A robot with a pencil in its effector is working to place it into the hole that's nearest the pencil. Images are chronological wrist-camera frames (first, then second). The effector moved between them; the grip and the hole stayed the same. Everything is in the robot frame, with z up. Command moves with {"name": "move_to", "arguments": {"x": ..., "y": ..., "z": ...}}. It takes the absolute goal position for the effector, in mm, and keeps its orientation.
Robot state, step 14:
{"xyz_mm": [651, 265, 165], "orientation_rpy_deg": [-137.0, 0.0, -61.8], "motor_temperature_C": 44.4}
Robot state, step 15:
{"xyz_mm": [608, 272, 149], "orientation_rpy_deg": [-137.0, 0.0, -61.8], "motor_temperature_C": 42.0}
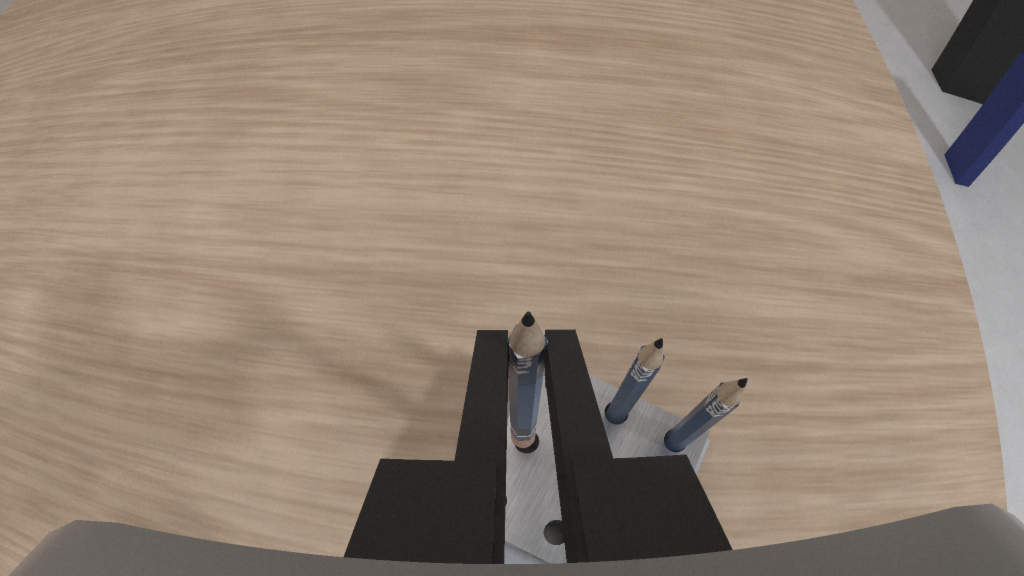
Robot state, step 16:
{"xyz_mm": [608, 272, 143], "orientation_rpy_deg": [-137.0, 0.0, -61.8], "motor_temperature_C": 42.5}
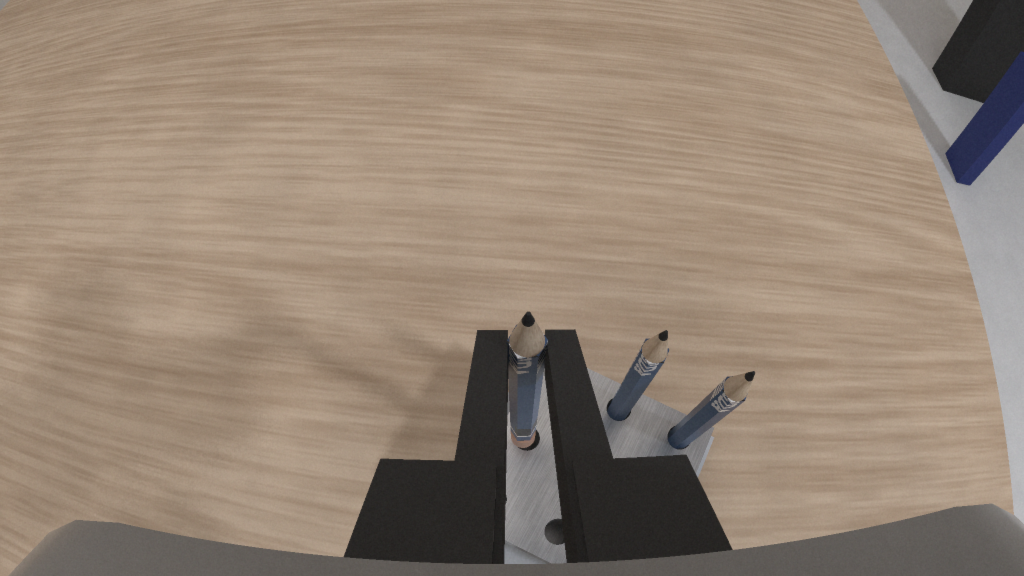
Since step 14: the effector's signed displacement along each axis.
[-43, 7, -22]
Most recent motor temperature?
42.5 C
